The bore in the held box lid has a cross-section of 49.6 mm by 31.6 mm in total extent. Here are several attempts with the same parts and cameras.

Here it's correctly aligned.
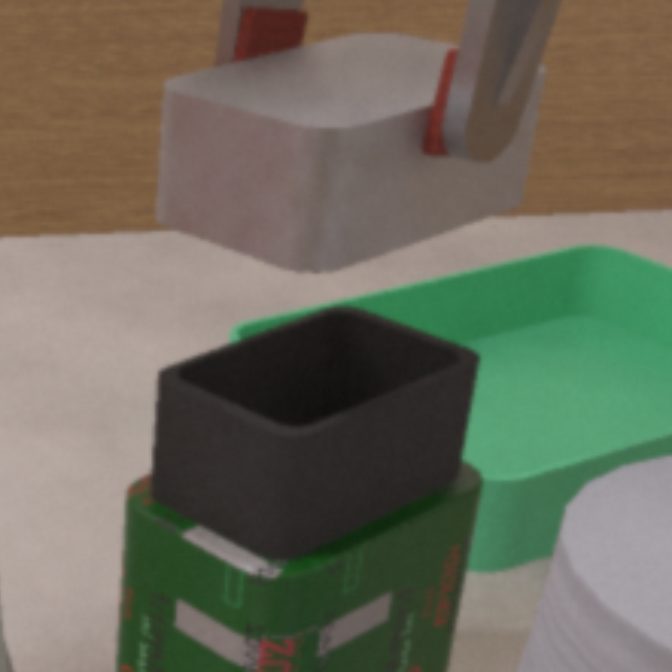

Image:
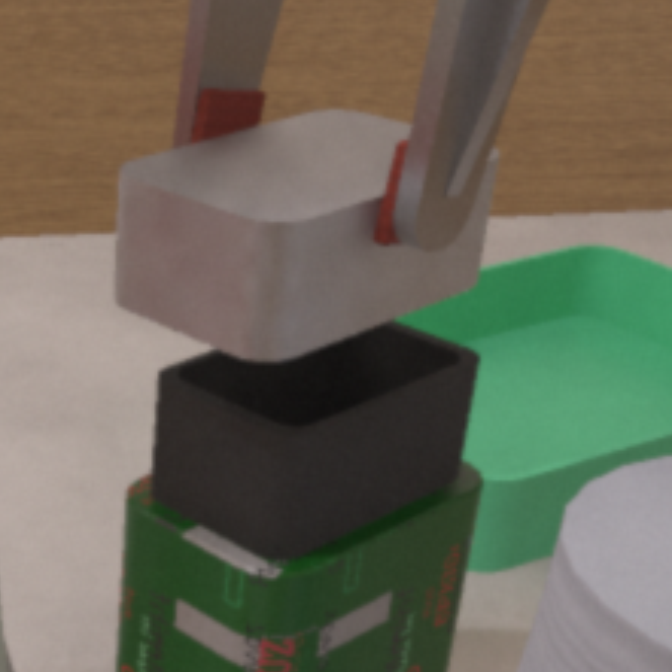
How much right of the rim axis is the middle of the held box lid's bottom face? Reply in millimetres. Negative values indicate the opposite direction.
-5.0

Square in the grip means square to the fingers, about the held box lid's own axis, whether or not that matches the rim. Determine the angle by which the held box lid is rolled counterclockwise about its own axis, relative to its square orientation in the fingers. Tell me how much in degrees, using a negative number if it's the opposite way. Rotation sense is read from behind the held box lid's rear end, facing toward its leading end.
0

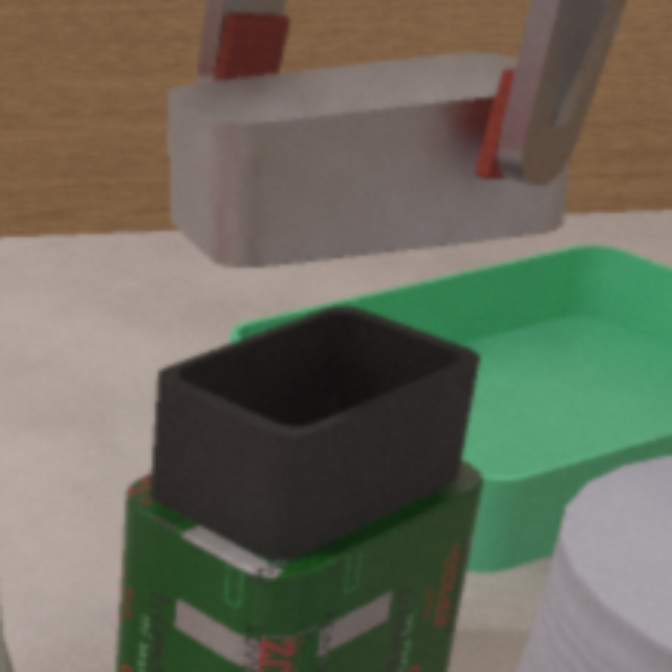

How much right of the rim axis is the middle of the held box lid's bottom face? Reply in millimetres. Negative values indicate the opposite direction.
3.0

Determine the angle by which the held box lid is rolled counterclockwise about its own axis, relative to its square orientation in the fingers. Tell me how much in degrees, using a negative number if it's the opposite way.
-31

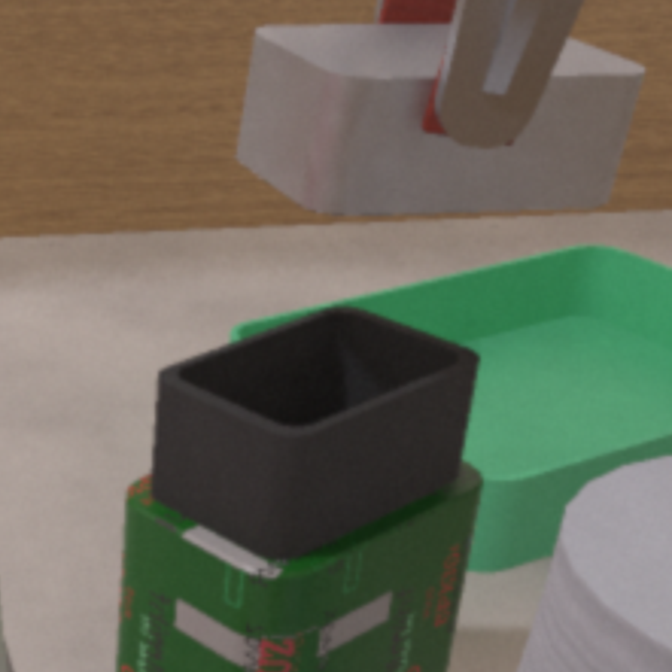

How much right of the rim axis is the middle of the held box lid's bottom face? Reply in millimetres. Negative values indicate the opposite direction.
11.0

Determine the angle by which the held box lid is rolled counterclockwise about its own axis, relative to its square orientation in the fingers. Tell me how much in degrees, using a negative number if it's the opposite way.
18

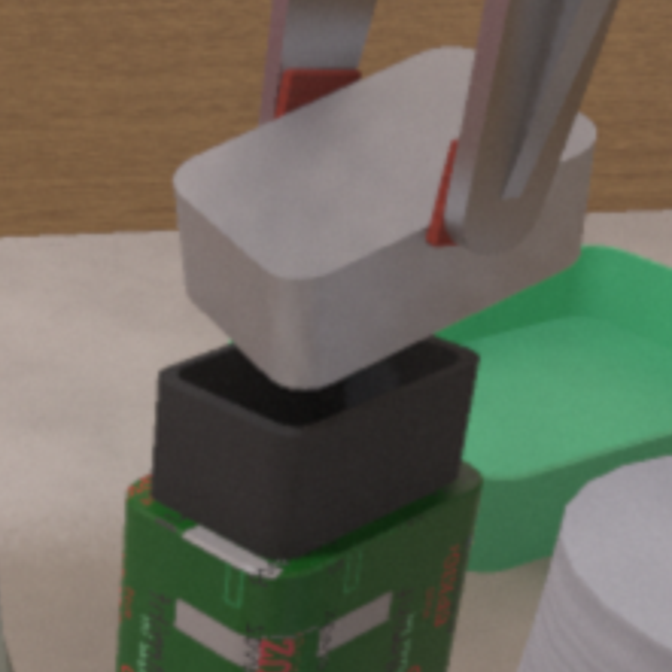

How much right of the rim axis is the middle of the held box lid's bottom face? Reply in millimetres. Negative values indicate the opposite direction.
6.6

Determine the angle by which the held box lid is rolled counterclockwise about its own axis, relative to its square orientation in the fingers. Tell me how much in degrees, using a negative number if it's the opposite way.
-1

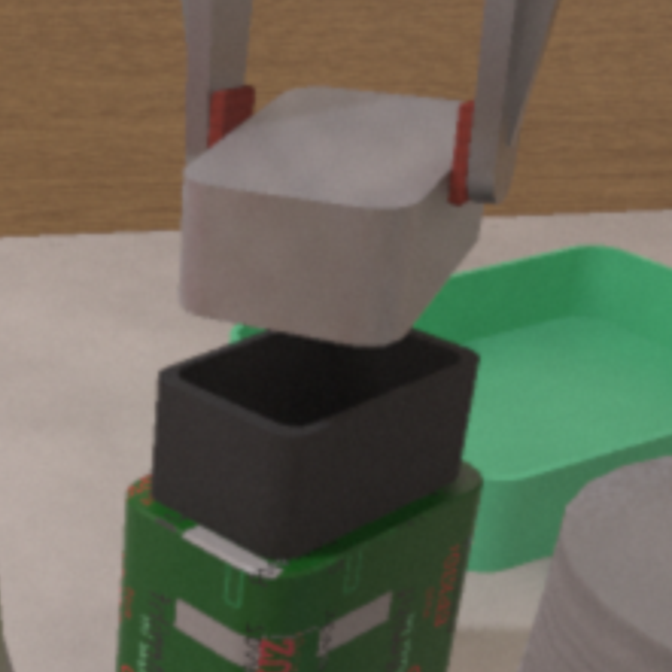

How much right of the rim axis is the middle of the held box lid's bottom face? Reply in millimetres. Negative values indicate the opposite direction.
0.2

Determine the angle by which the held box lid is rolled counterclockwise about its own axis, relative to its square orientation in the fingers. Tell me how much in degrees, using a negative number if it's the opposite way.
1

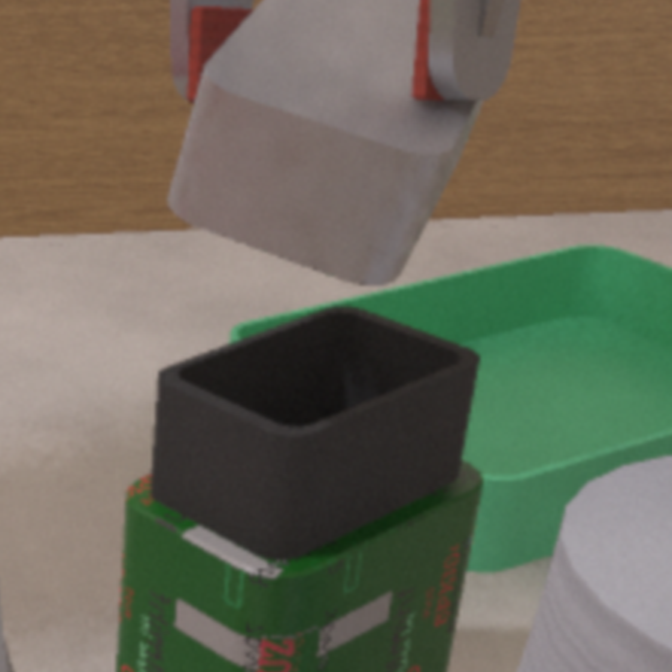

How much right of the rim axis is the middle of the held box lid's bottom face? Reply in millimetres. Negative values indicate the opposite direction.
-3.5

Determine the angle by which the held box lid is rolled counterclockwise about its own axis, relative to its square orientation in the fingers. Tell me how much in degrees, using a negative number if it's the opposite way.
27

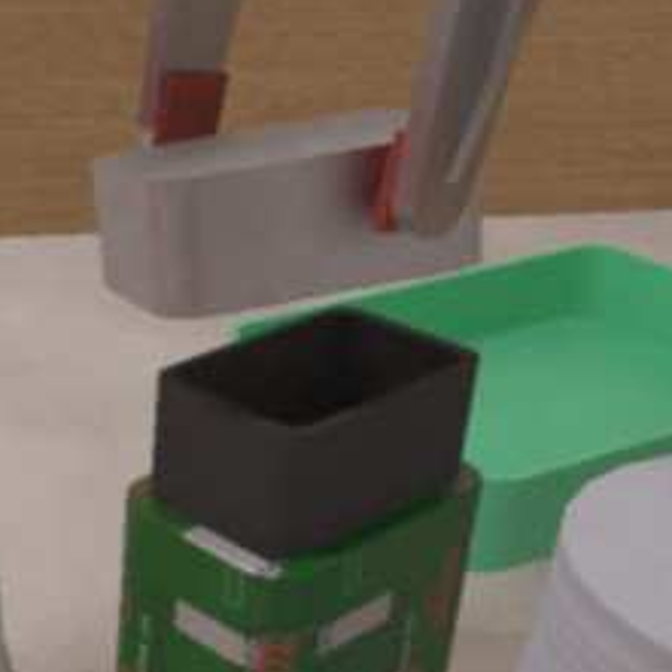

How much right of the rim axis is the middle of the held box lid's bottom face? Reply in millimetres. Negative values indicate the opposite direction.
-6.8

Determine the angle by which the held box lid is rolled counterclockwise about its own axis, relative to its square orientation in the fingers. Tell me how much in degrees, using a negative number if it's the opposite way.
-24
